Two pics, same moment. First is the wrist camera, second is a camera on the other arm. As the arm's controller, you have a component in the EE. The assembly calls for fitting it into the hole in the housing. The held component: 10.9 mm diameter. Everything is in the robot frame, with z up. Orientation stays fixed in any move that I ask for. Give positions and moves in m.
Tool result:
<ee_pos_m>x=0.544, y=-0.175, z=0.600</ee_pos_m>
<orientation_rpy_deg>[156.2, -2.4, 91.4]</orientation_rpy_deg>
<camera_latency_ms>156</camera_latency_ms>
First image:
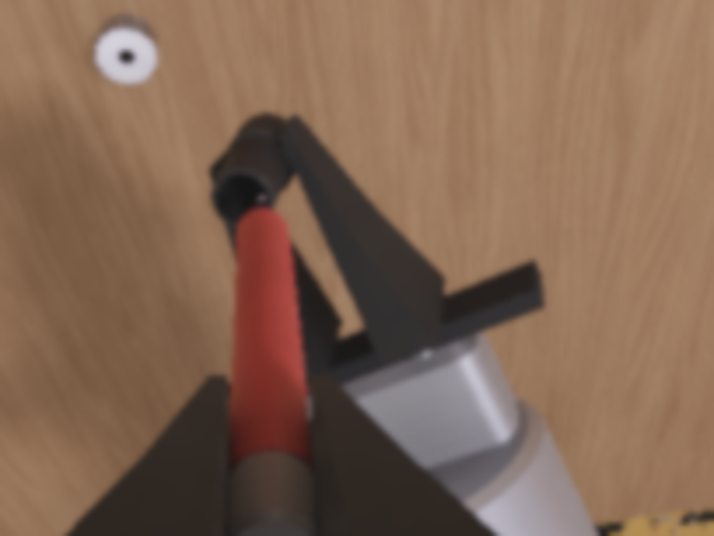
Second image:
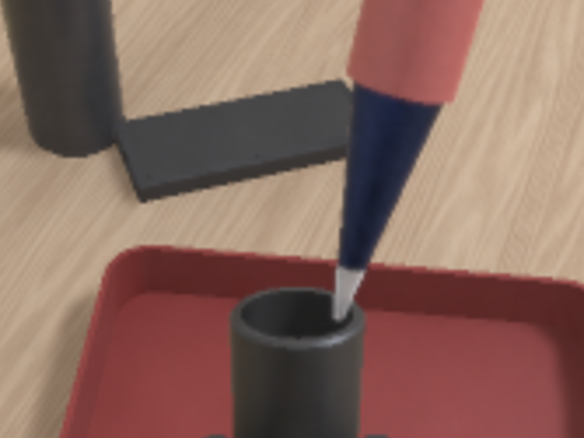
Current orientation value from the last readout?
[156.2, -2.4, 91.4]
